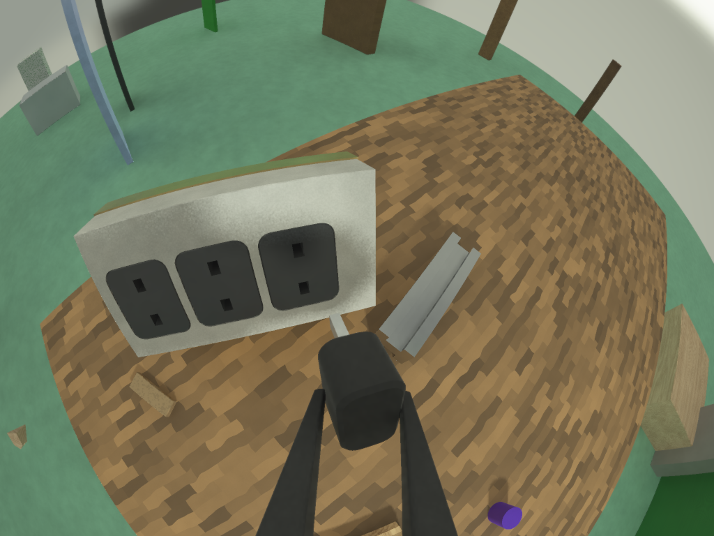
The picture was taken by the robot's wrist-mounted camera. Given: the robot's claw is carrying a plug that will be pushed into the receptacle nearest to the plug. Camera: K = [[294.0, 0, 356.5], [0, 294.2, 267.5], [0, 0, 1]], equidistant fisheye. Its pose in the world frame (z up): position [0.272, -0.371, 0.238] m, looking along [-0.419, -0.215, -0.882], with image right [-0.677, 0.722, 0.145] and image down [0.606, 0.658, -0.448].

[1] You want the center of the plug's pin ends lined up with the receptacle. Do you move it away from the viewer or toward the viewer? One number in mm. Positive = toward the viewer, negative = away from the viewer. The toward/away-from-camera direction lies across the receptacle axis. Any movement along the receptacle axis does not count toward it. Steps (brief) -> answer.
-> Leading end at (335, 338), receptacle at (301, 269)
Gap along the axis ≈ 39.7 mm
Pushed straight in, it lands at (314, 285)
Its miss has a component of 19.4 px away from the viewer
Scale that way ≈ 1.65 px/mm
Offset = 19.4 / 1.65 = 11.8 mm
=> 11.8
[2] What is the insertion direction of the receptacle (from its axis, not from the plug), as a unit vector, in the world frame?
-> [-0.42, -0.74, -0.53]
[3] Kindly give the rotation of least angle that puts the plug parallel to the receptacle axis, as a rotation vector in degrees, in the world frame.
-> [0, 0, 0]
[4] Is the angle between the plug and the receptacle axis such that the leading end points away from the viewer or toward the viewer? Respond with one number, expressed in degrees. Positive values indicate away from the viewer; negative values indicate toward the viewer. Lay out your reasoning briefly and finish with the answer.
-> Leading end at (335, 338)
30 mm back along its center line: (360, 397)
If it were straight, that would be at (360, 397)
The difference has a component of 0.0 px away from the viewer
At about 1.44 px/mm, that's 0.0 / 1.44 = 0.0 mm
Its tail end leans asin(0.0 / 30) = 0° that way
=> 0
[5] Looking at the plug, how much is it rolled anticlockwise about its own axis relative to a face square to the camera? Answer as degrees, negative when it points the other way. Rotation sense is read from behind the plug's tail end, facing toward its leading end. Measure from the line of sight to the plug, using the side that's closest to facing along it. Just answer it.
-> -12
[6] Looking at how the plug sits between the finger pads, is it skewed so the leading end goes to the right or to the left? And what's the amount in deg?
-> Left, 21°
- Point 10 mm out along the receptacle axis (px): (305, 280)
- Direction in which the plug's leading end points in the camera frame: [-0.33, -0.50, 0.80]
